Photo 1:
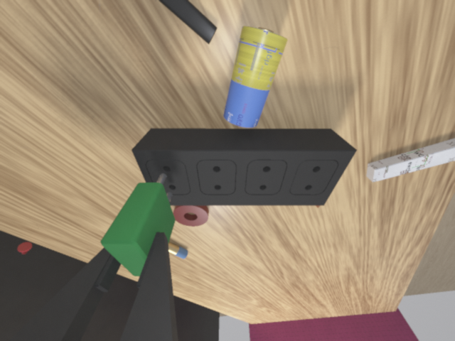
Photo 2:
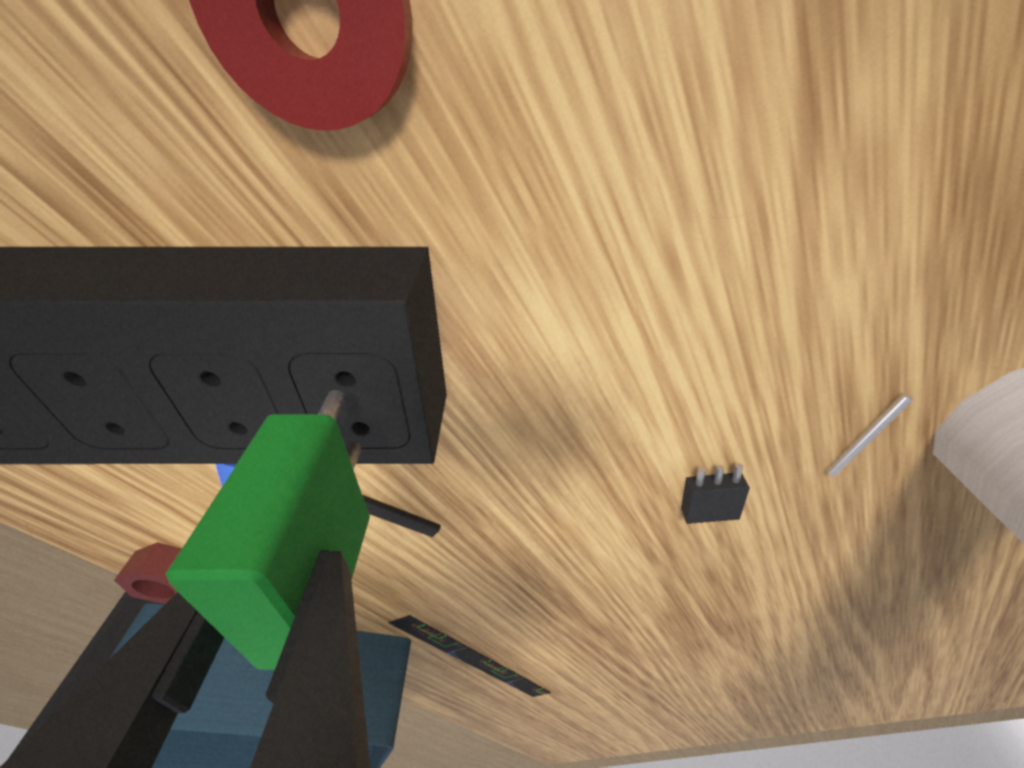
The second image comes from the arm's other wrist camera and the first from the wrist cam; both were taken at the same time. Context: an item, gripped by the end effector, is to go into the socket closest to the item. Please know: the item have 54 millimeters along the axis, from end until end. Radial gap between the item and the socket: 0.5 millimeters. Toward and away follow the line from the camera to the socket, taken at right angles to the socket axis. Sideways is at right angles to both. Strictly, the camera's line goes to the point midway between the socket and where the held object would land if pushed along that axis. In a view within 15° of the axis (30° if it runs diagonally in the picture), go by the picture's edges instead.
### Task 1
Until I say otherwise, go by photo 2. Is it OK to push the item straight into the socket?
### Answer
Yes. It's lined up and straight, so push it straight in.
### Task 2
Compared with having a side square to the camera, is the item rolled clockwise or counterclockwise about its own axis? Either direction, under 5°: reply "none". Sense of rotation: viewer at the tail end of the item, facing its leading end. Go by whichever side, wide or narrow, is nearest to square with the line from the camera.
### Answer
counterclockwise
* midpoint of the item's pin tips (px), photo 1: (166, 184)
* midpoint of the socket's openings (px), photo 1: (169, 178)
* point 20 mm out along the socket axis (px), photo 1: (161, 198)
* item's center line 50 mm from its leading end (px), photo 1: (136, 254)
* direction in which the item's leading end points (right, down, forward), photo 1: [0.00, -0.63, 0.78]
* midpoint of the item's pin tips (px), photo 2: (346, 421)
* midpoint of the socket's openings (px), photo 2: (353, 405)
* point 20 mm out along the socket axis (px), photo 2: (330, 458)
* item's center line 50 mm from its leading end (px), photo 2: (265, 609)
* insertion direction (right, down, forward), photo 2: [0.00, -0.63, 0.78]
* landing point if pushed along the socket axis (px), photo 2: (353, 405)
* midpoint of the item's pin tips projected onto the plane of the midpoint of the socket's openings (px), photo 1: (169, 178)
